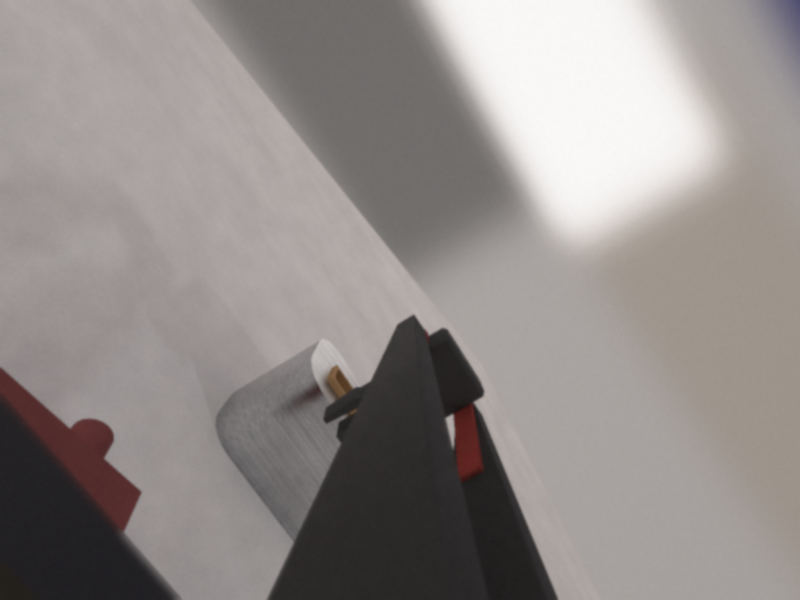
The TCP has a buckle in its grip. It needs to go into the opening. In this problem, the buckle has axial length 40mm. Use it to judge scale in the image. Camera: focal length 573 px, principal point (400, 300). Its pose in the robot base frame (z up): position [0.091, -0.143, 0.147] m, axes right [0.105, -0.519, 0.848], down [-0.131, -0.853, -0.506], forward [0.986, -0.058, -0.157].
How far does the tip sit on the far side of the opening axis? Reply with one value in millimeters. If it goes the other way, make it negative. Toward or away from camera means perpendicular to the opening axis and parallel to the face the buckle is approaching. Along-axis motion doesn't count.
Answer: -29.2
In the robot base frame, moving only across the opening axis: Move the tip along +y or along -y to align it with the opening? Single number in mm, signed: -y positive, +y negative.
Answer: -3.2
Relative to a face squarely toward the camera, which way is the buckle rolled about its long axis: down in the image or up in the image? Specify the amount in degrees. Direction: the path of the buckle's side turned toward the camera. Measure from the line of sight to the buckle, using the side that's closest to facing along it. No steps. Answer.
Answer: 22° down
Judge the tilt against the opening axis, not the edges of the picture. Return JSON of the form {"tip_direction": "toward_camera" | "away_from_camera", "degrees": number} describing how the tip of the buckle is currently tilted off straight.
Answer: {"tip_direction": "toward_camera", "degrees": 2}
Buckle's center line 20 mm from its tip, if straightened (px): (401, 399)
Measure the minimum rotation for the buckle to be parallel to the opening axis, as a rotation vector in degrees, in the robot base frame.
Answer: [0, -2, 0]
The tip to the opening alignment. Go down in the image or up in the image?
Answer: Up
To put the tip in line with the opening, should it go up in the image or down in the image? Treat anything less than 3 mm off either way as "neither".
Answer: Up
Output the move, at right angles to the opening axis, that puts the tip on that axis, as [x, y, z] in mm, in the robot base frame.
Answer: [30.2, 3.2, 0.0]
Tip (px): (339, 433)
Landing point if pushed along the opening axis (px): (336, 435)
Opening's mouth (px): (350, 393)
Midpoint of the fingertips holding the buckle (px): (440, 368)
